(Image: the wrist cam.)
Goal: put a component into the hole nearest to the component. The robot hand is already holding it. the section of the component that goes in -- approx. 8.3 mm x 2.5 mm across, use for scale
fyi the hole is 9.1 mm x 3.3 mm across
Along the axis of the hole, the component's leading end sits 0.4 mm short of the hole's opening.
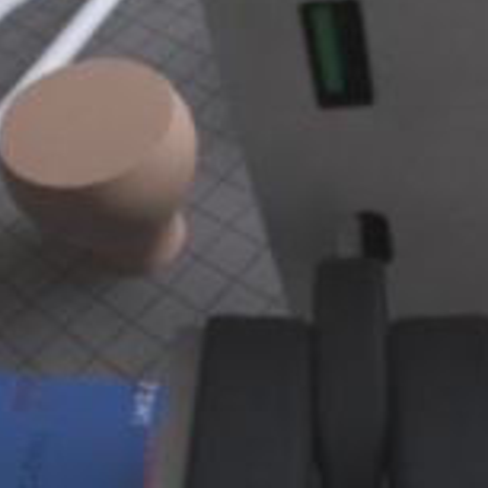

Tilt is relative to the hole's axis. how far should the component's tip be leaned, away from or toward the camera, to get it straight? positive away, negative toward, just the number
+4°
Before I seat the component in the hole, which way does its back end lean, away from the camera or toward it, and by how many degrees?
Away from the camera, by 4 degrees.
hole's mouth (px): [370, 240]
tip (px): [348, 234]
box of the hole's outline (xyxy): [350, 214, 388, 264]
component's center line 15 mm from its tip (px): [350, 363]
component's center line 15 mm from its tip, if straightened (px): [348, 358]
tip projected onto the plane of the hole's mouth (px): [348, 231]
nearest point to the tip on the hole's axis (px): [370, 243]
